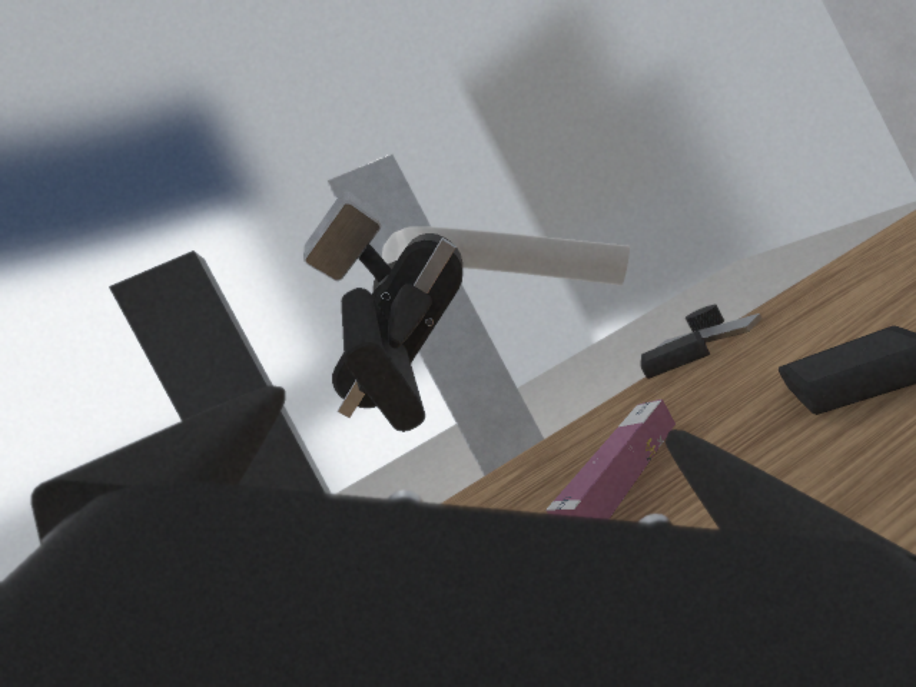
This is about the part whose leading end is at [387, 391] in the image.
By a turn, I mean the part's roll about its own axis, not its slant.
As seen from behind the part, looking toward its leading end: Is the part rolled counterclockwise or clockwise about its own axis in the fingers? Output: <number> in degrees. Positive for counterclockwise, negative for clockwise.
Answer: 32
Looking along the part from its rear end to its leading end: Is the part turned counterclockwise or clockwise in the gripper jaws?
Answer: Counterclockwise
